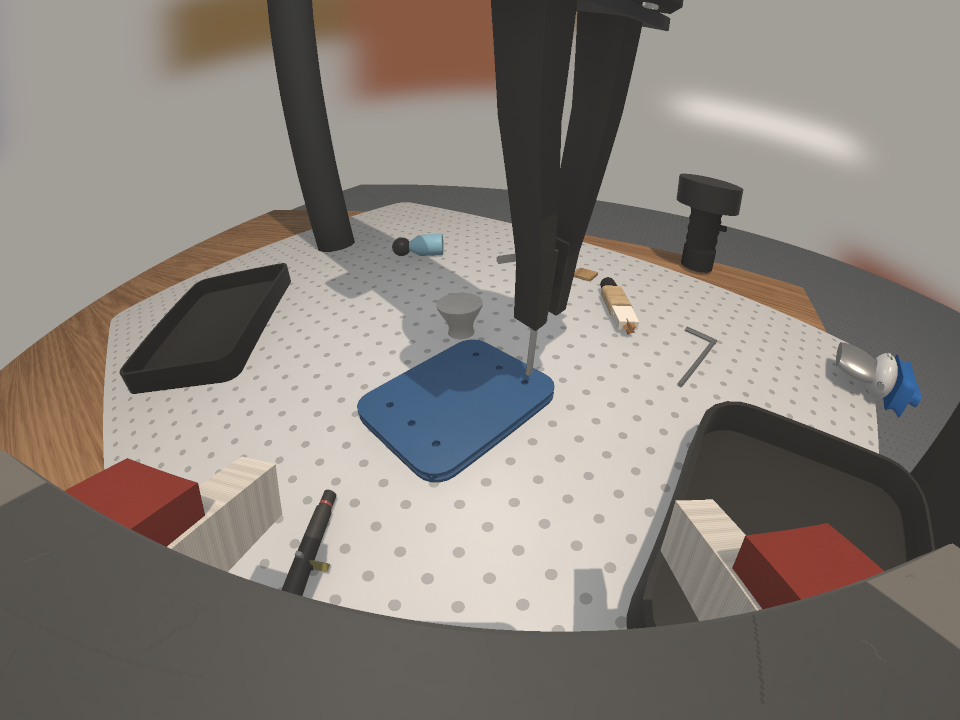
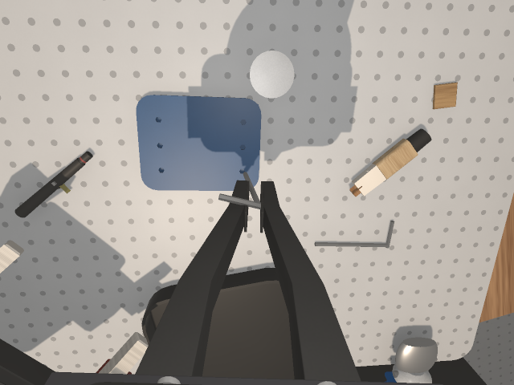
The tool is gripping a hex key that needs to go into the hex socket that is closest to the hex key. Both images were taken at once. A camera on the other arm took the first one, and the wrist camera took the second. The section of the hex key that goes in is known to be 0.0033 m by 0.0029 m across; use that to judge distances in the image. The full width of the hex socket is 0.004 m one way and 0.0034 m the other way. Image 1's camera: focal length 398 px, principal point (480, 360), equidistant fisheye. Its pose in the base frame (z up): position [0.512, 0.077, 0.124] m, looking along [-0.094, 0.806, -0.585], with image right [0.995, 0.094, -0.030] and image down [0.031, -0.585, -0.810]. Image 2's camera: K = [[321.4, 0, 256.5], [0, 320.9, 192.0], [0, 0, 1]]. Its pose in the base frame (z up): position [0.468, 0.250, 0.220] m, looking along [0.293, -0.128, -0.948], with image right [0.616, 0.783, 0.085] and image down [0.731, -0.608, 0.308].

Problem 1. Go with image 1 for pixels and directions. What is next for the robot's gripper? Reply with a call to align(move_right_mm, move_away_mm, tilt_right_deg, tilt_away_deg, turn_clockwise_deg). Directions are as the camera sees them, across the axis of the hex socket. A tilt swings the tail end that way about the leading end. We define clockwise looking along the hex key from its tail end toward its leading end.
align(-1.7, -1.0, -3, -2, -15)
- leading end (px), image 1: (528, 374)
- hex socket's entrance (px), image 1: (524, 382)
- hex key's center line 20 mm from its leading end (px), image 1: (533, 337)
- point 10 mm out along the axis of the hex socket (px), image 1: (525, 365)
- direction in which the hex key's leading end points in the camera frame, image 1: [-0.03, 0.83, 0.56]
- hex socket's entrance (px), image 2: (242, 171)
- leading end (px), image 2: (245, 173)
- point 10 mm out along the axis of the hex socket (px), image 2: (242, 175)
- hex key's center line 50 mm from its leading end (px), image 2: (256, 199)
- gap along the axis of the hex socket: 0.0042 m
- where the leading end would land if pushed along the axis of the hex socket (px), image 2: (244, 172)
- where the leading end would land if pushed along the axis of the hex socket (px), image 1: (528, 381)
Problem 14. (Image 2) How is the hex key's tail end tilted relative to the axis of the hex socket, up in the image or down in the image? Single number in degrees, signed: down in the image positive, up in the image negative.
1
